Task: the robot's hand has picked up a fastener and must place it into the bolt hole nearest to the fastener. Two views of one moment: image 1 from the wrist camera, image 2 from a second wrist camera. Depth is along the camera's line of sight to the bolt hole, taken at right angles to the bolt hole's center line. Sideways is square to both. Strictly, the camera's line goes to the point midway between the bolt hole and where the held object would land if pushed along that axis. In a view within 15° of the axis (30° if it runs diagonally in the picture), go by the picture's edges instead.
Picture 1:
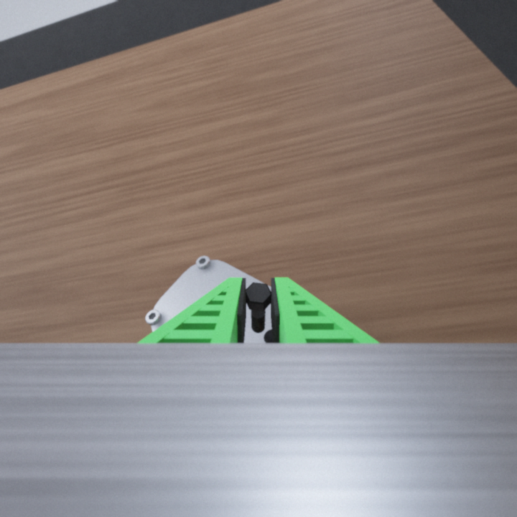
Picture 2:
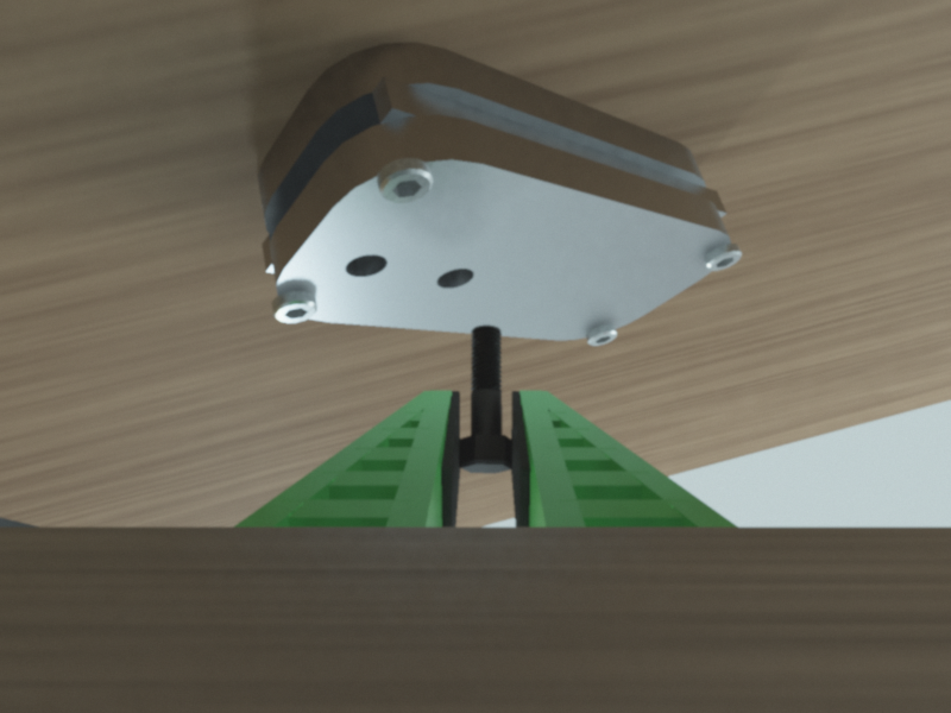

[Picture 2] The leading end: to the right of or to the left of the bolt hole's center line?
Right
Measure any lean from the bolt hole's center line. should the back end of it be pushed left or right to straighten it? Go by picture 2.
right
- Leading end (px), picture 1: (258, 327)
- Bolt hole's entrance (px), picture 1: (271, 336)
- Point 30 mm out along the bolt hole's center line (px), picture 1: (250, 297)
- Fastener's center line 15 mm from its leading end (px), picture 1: (258, 305)
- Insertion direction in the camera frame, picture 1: [0.25, 0.59, 0.77]
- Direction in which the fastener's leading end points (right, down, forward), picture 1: [0.00, 0.63, 0.78]
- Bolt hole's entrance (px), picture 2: (455, 278)
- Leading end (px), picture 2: (486, 330)
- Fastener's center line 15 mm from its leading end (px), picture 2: (486, 420)
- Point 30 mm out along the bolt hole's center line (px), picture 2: (502, 447)
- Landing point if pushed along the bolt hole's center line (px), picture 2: (469, 273)
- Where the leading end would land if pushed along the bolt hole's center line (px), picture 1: (265, 339)
